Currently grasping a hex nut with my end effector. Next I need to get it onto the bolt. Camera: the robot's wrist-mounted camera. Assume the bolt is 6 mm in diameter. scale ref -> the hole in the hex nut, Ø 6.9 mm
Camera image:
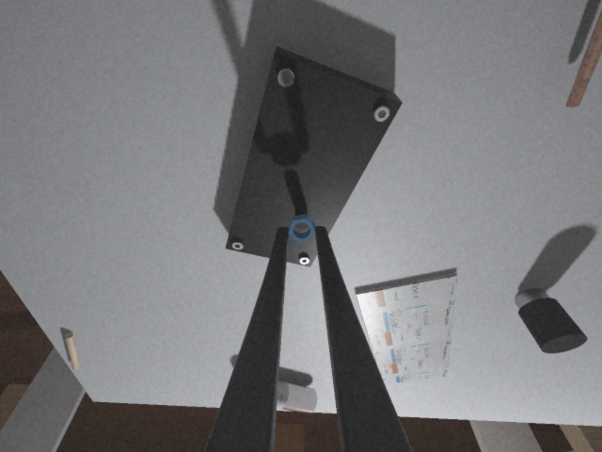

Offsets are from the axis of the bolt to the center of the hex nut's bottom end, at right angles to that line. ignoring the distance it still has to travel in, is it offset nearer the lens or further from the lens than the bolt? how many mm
nearer the lens, 1.8 mm
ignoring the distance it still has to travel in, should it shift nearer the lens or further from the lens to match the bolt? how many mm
further from the lens, 1.8 mm
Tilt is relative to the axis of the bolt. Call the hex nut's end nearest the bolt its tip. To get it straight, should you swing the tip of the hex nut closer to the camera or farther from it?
closer
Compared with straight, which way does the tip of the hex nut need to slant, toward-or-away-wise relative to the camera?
Toward the camera
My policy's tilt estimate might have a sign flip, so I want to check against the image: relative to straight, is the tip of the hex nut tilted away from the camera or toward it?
The tip is tilted away from the camera.
